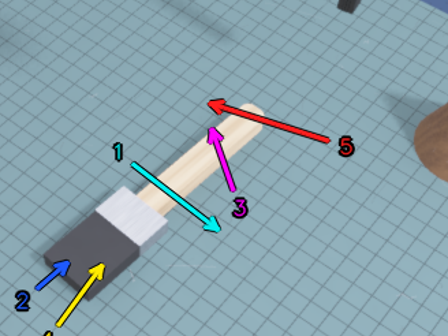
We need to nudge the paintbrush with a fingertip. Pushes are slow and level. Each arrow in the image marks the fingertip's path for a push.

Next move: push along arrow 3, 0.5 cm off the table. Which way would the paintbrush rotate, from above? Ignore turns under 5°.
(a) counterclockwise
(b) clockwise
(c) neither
a
